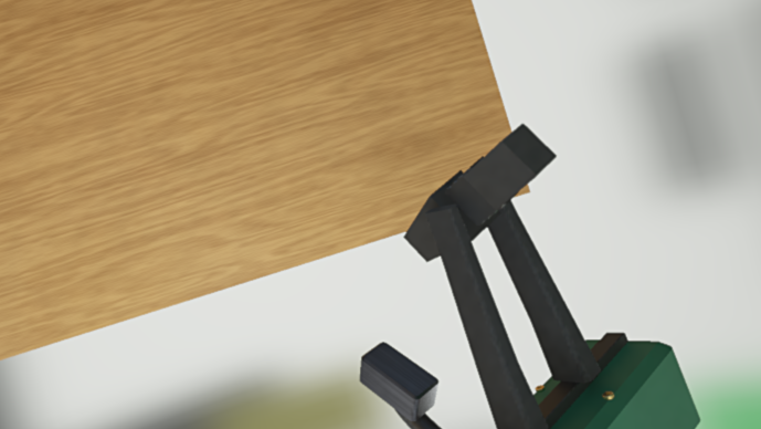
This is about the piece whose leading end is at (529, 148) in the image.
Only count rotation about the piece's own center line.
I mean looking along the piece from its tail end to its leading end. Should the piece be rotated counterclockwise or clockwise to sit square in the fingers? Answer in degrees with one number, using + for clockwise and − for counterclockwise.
-5
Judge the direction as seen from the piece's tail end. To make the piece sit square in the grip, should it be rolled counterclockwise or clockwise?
counterclockwise
